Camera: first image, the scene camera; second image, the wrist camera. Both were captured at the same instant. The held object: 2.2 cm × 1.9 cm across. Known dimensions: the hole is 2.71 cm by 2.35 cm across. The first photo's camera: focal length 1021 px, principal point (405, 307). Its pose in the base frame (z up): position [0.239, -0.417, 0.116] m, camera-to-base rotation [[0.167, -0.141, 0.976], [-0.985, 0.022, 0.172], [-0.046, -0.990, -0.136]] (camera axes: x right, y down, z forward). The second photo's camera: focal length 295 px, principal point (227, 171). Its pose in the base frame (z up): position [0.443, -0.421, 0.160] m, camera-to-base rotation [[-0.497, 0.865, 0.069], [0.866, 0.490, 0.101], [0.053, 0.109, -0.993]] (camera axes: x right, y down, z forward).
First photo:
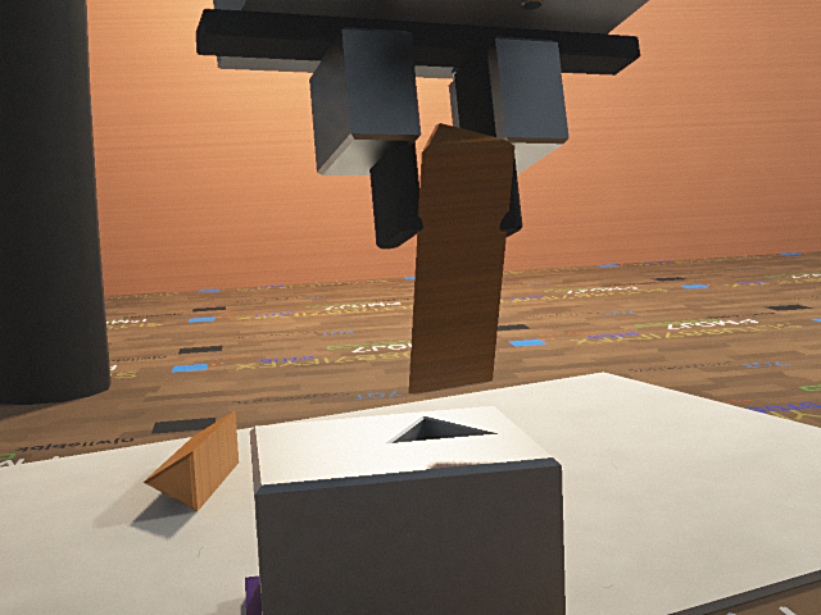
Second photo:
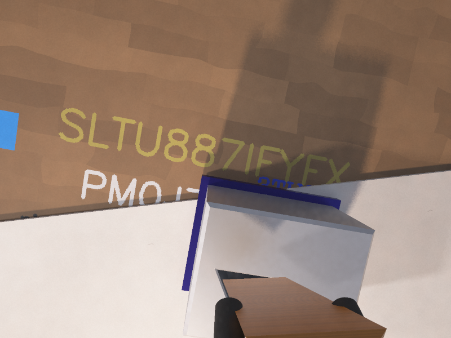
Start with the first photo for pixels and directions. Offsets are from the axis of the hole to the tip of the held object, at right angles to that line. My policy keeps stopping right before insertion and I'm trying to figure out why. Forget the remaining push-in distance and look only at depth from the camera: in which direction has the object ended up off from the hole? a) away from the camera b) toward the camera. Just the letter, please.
b

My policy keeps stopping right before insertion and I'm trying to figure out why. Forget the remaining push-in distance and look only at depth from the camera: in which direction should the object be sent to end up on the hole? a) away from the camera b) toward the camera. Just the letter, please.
a

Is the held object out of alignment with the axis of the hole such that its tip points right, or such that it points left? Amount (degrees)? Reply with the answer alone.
Left, 5.5 degrees

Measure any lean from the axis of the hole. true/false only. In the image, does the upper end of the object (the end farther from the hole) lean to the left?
false

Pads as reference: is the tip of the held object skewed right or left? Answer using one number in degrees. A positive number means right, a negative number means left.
4.2

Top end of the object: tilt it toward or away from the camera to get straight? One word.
away

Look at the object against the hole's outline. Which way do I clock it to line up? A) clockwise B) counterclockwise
A

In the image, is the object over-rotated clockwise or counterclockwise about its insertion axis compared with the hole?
counterclockwise
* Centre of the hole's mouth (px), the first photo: (435, 430)
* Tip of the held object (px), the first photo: (440, 378)
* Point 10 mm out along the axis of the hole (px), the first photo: (433, 392)
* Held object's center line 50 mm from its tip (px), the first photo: (454, 185)
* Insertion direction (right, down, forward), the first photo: [0.05, 0.99, 0.14]
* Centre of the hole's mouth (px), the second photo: (247, 293)
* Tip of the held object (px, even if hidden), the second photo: (254, 297)
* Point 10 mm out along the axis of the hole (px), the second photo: (250, 308)
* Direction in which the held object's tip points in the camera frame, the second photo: [-0.07, 0.21, 0.97]
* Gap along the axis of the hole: 14.8 mm
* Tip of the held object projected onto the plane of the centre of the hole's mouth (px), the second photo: (249, 277)
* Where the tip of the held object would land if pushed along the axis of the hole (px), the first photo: (443, 437)
